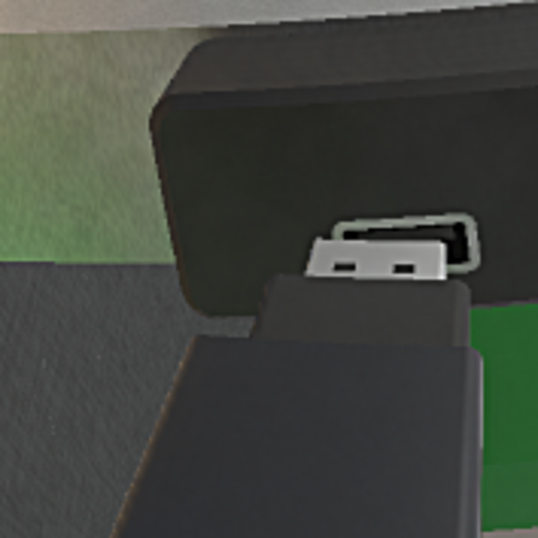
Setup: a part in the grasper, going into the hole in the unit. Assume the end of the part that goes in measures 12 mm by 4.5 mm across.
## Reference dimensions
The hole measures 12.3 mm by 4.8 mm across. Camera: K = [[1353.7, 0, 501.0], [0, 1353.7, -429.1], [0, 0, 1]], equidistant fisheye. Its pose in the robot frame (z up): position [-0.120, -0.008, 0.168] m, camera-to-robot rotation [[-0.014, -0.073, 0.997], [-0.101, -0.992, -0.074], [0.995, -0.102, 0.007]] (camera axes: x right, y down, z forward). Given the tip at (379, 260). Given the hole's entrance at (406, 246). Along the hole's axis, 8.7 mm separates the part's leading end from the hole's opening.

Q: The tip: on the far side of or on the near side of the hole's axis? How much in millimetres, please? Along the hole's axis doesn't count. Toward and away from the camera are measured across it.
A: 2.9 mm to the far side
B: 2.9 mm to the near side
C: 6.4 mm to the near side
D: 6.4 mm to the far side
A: B
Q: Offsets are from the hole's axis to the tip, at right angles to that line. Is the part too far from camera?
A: No
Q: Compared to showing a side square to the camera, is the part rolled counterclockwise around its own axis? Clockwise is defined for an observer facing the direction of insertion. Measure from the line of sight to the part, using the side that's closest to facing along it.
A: Yes
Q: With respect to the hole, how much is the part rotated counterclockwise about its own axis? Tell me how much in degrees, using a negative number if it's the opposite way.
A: -6
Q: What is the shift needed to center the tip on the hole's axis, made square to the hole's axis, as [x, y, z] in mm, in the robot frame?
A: [-0.2, -3.4, 1.5]
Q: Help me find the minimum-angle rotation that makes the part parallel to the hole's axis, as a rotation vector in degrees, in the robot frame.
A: [0, 0, 1]
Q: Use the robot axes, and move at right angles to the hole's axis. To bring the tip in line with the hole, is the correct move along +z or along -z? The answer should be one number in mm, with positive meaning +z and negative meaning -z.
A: 1.5
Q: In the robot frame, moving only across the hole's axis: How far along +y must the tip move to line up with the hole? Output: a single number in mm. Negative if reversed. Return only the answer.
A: -3.4
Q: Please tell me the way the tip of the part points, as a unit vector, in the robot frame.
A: [1.00, -0.09, 0.00]
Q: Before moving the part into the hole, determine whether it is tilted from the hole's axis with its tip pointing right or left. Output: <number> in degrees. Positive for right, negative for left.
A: 0
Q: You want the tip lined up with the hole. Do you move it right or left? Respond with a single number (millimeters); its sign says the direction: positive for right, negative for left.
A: 2.3
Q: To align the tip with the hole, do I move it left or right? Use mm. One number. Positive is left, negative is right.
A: -2.3
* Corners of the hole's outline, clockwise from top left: (341, 229), (465, 221), (470, 262), (348, 270)
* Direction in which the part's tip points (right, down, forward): [-0.01, 0.02, 1.00]
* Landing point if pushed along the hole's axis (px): (386, 219)
